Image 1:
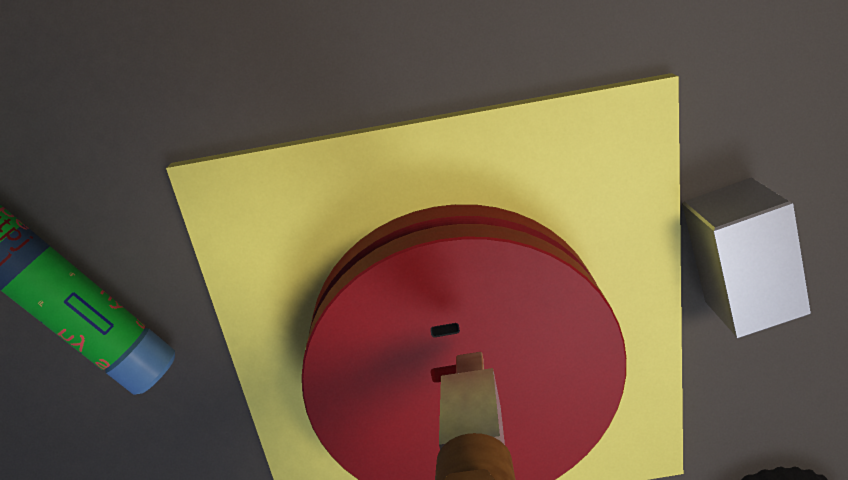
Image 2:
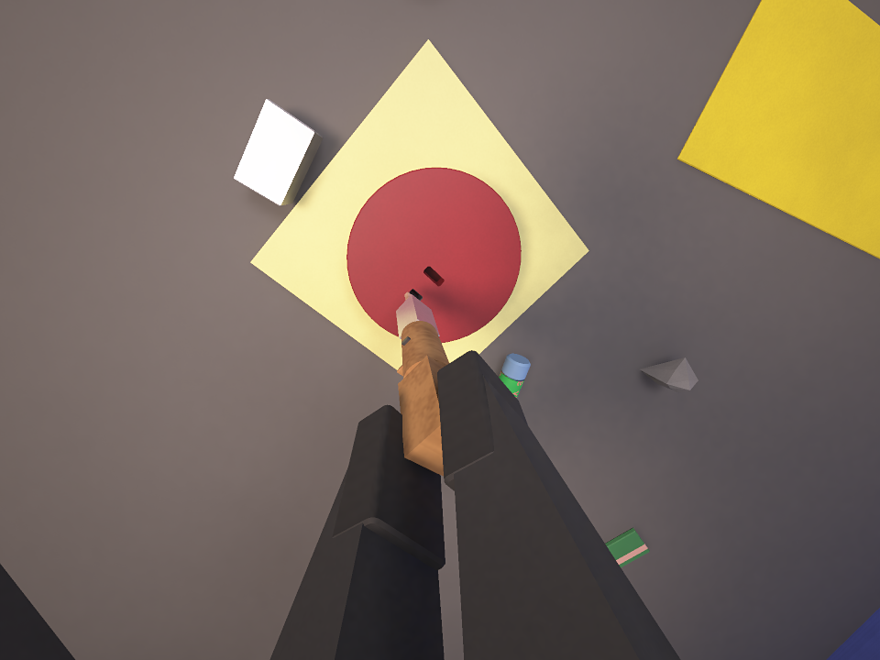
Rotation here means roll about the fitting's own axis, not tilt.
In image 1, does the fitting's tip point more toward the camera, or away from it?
away

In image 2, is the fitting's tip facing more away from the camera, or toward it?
away

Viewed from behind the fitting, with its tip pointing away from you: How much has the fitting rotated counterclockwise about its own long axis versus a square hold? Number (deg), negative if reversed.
9
